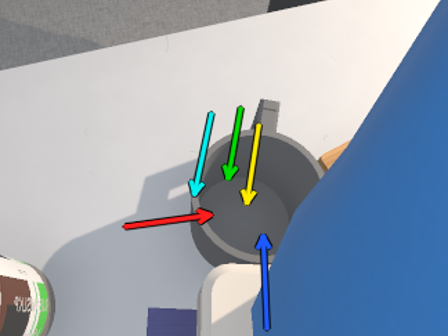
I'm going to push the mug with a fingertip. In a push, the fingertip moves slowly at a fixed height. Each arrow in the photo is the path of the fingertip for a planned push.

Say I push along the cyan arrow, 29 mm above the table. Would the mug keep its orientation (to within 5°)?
No.
